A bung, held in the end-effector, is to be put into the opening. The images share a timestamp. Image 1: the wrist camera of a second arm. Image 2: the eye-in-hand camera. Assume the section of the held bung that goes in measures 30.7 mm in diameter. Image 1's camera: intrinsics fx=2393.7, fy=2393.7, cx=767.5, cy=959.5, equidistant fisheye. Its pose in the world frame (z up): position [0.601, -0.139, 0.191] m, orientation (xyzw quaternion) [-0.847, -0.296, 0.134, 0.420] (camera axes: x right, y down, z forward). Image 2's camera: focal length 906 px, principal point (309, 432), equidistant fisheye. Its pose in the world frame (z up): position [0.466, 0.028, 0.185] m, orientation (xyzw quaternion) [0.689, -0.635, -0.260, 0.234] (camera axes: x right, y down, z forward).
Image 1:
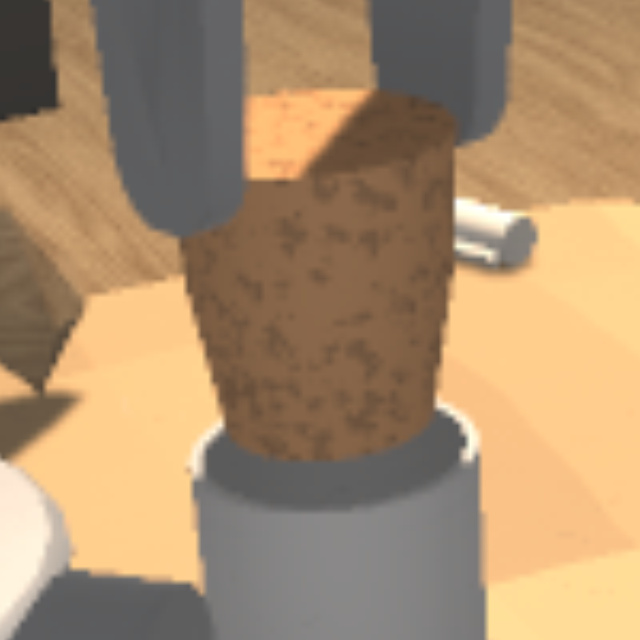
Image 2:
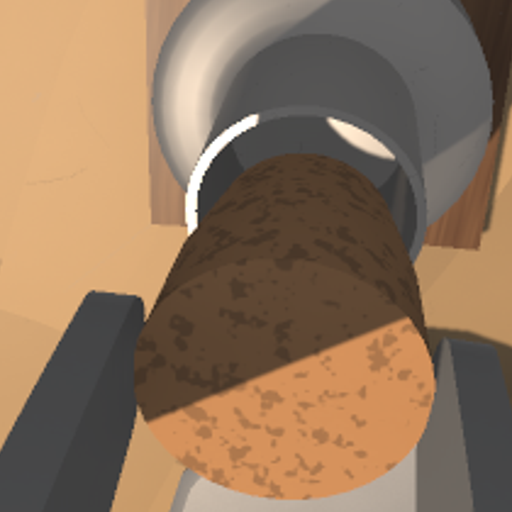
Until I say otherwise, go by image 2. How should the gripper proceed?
It's lined up and straight, so guide it straight in.
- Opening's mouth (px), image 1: (333, 447)
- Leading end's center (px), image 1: (329, 415)
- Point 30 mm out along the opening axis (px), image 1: (317, 209)
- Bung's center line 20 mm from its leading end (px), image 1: (318, 258)
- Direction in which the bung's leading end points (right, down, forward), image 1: [-0.02, 0.79, 0.61]
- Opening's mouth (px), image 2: (305, 218)
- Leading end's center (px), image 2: (303, 234)
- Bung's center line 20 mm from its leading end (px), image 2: (292, 312)
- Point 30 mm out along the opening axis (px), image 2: (289, 338)
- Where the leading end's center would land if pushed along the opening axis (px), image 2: (305, 221)
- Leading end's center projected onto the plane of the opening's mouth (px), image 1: (331, 446)
